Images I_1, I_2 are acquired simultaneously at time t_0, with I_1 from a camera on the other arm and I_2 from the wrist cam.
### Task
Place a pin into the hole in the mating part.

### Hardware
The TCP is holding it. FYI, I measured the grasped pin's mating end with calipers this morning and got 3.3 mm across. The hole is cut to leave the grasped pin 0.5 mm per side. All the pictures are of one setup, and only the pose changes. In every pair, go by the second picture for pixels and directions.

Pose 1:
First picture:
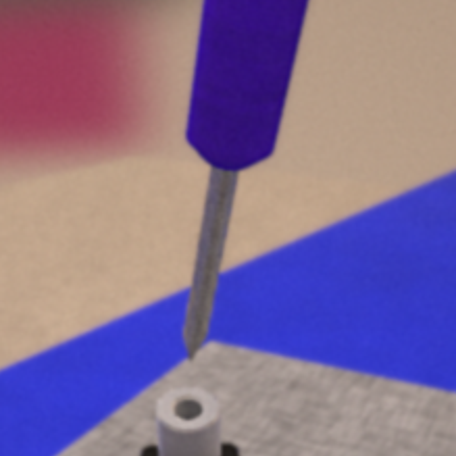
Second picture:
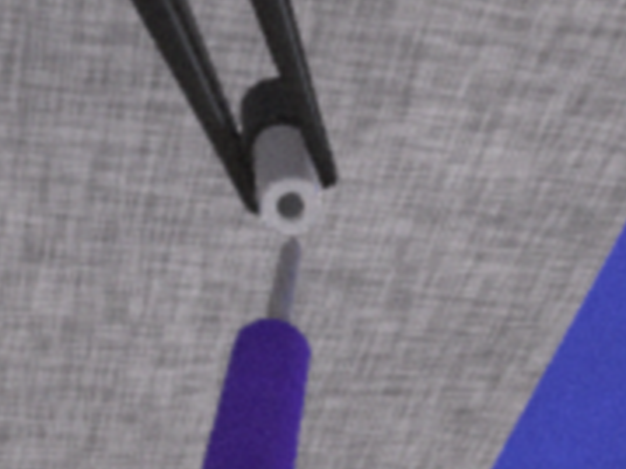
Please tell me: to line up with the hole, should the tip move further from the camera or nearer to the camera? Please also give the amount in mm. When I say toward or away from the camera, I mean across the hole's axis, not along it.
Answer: nearer, 1 mm
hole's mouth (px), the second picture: (290, 206)
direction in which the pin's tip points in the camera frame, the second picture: [0.13, -0.54, 0.83]

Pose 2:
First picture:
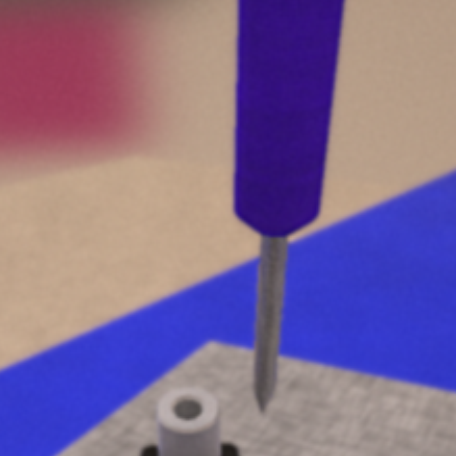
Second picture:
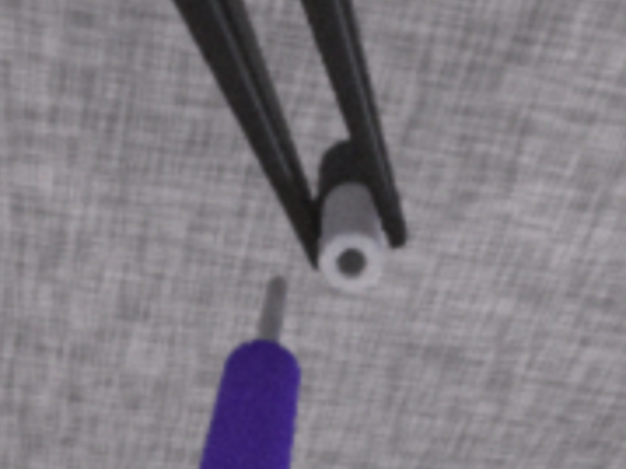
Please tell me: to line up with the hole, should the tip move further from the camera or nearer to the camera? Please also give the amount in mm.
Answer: nearer, 3 mm
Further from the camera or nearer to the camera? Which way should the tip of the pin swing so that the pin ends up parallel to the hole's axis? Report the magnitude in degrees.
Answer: nearer, 1 degree
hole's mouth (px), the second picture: (350, 263)
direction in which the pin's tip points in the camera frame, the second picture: [0.10, -0.46, 0.88]

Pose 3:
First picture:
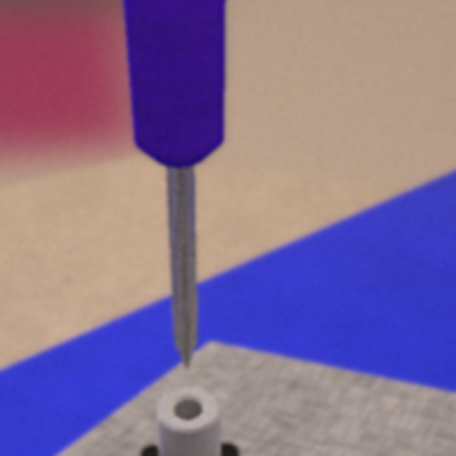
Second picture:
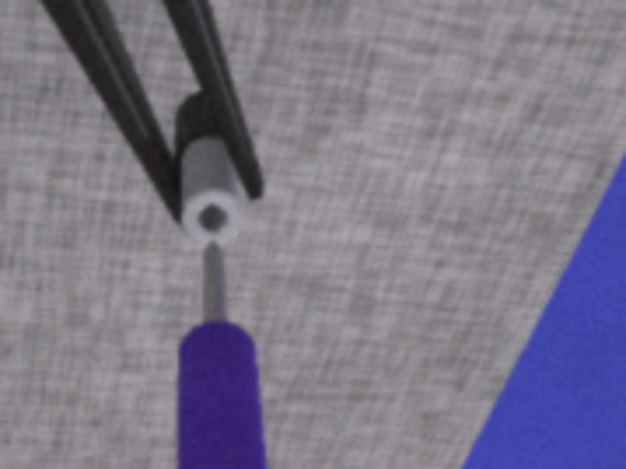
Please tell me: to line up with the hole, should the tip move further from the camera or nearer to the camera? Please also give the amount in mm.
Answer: 0 mm
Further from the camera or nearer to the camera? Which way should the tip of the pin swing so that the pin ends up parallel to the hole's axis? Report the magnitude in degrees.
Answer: 0 degrees
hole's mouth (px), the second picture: (212, 219)
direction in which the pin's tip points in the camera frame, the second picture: [-0.03, -0.54, 0.84]

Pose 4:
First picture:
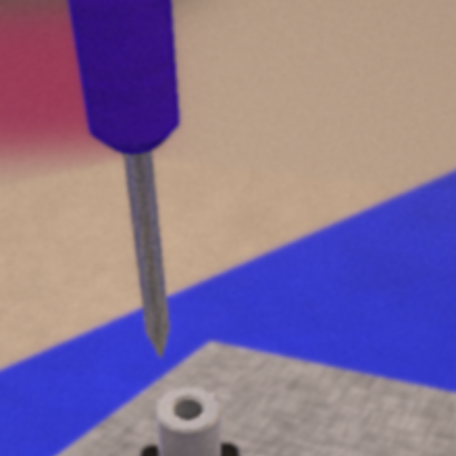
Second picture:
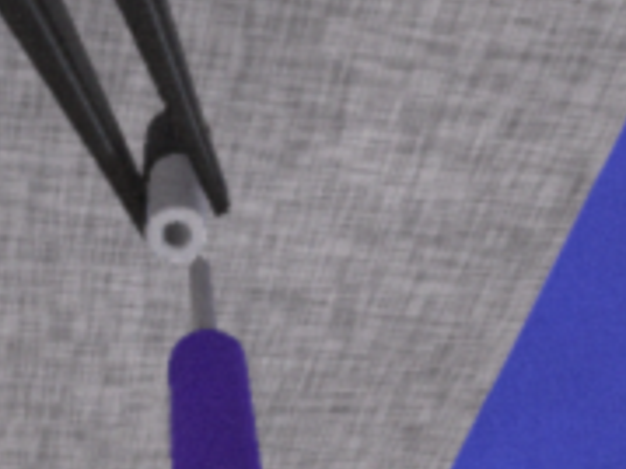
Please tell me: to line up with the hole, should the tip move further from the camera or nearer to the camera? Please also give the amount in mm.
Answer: further, 1 mm
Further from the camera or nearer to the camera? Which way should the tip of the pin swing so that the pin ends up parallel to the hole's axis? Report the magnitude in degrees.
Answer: nearer, 1 degree
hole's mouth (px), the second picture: (176, 235)
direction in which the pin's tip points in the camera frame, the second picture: [-0.06, -0.51, 0.86]

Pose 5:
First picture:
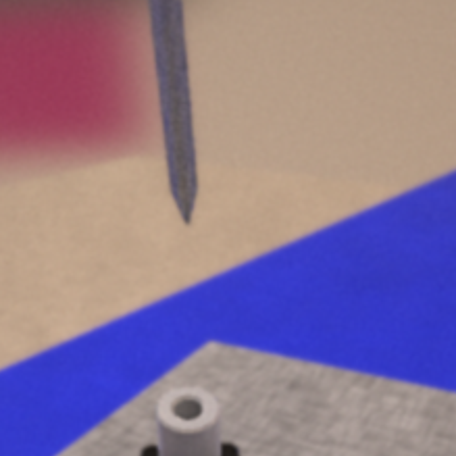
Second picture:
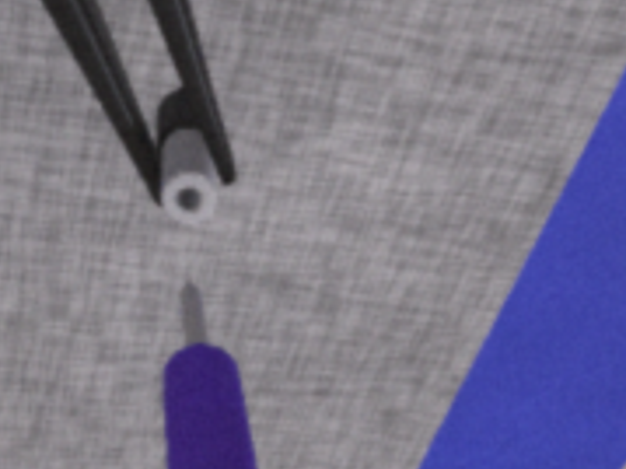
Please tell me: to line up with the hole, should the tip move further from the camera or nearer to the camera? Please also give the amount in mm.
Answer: nearer, 1 mm
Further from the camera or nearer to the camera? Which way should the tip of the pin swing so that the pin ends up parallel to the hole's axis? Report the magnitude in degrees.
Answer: nearer, 4 degrees
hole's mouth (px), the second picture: (189, 199)
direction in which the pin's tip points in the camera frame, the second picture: [-0.08, -0.45, 0.89]
